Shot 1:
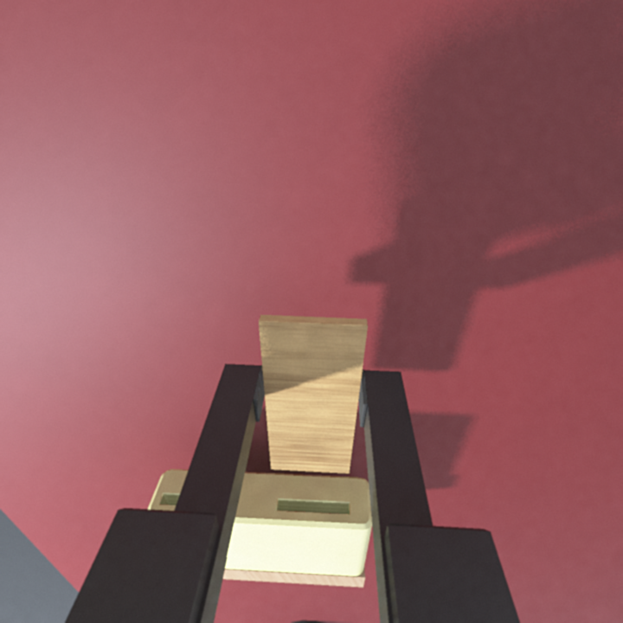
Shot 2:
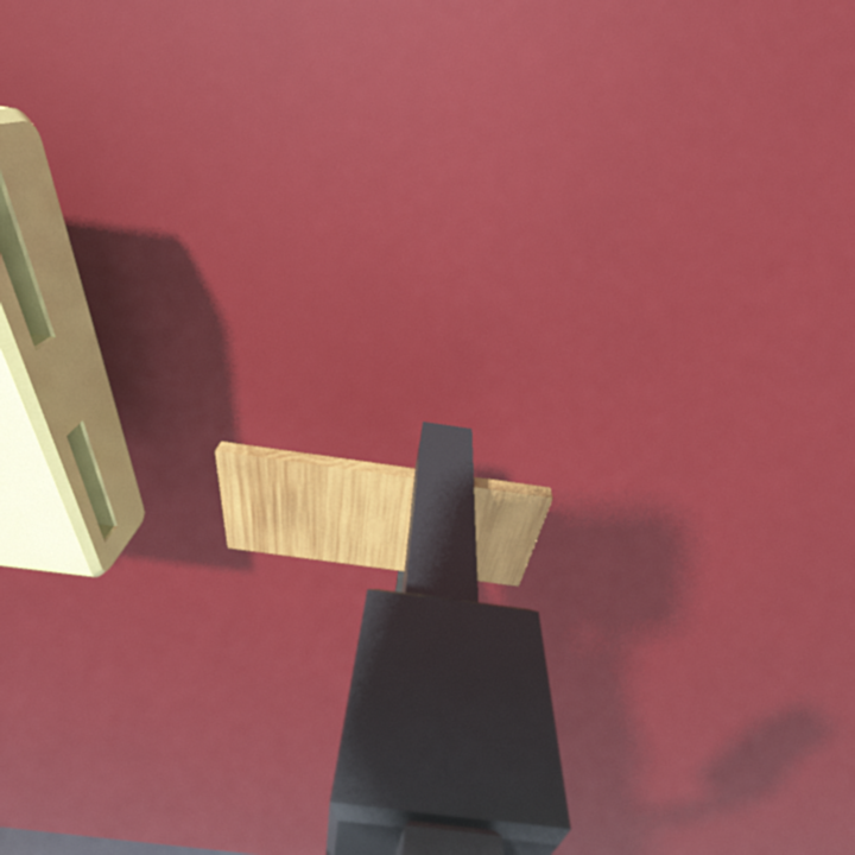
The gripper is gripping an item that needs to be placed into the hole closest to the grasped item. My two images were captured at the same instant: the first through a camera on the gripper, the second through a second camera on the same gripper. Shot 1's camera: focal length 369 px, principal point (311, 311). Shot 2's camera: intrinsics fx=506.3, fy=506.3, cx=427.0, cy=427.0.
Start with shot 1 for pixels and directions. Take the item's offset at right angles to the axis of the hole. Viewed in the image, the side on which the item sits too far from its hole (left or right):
Left
